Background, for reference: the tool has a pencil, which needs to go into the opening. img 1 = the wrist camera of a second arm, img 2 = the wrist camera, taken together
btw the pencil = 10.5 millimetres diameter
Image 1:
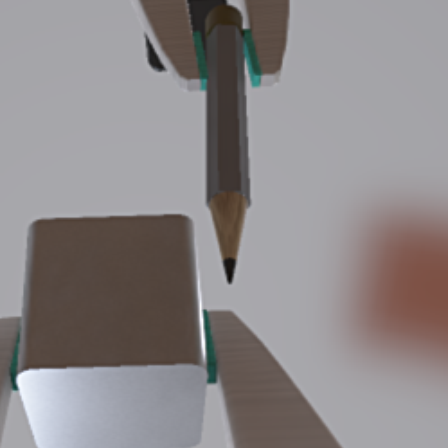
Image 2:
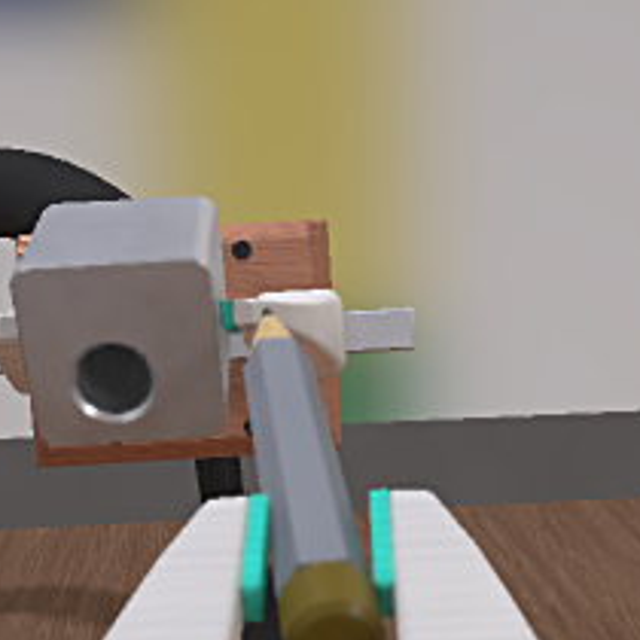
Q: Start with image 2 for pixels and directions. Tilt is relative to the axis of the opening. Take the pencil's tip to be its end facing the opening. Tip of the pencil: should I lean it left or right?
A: Right.
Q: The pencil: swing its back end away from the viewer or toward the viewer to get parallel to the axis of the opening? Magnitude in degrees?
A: Away, 1°
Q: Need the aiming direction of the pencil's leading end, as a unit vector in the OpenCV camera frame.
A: [-0.14, -0.51, 0.85]
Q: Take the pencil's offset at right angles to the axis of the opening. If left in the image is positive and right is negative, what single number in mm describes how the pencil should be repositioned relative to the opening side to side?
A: +23.6 mm
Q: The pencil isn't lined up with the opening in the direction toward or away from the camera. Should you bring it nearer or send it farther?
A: Farther
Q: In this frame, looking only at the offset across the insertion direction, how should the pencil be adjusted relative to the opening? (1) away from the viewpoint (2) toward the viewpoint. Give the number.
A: 1
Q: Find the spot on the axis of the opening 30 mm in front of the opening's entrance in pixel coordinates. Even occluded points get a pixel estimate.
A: x=92, y=464
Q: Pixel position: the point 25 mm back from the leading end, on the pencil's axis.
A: x=278, y=370
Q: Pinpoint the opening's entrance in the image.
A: x=113, y=382
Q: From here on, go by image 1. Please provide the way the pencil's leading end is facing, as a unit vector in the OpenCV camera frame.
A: [-0.05, 0.83, -0.55]
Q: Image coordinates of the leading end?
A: x=229, y=282
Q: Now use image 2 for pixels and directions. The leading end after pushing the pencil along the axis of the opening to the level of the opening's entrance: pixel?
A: x=266, y=310
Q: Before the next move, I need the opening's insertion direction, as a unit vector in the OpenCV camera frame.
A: [-0.07, -0.52, 0.85]
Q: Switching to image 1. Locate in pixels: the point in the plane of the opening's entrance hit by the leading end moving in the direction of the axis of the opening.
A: x=230, y=283
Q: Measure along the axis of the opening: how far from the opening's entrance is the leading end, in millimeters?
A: 0.2 mm
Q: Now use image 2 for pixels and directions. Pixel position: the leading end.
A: x=266, y=311
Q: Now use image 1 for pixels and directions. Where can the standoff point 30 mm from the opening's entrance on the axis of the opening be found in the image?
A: x=103, y=152
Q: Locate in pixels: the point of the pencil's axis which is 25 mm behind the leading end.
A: x=228, y=199
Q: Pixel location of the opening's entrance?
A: x=103, y=254
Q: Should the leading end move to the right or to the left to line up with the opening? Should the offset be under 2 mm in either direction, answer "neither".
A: Left
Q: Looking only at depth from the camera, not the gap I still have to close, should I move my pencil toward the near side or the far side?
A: Toward the near side.
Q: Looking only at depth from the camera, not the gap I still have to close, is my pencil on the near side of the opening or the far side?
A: It's on the far side.
